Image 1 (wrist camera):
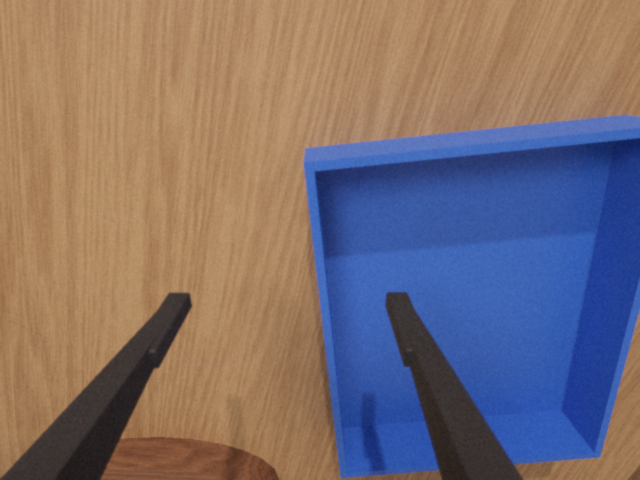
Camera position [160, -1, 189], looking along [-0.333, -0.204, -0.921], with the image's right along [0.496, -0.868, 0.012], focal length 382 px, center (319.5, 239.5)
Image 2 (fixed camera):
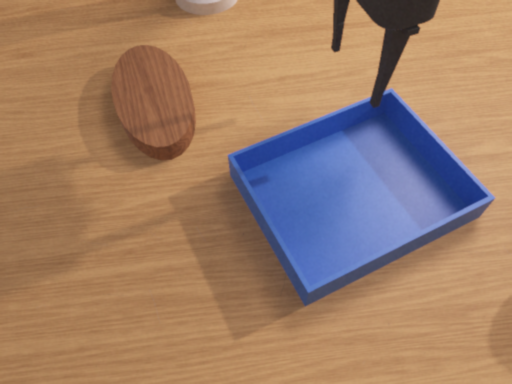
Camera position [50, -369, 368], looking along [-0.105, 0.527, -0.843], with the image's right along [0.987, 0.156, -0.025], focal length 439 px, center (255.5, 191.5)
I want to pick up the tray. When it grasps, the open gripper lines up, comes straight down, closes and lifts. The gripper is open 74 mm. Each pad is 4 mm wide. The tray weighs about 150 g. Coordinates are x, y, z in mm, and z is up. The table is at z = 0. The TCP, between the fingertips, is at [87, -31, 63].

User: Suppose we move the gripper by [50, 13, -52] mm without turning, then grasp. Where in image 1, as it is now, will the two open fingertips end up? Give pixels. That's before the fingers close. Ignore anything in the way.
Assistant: [241, 143] and [403, 144]

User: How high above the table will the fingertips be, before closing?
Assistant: 11 mm

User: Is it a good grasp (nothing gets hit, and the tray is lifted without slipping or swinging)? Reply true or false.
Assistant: false

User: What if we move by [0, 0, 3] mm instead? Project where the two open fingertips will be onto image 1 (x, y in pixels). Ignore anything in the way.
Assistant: [189, 303] and [386, 303]

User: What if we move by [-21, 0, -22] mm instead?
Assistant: [187, 308] and [351, 308]

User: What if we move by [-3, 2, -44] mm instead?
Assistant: [212, 253] and [363, 253]

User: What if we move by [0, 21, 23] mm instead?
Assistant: [108, 311] and [343, 310]
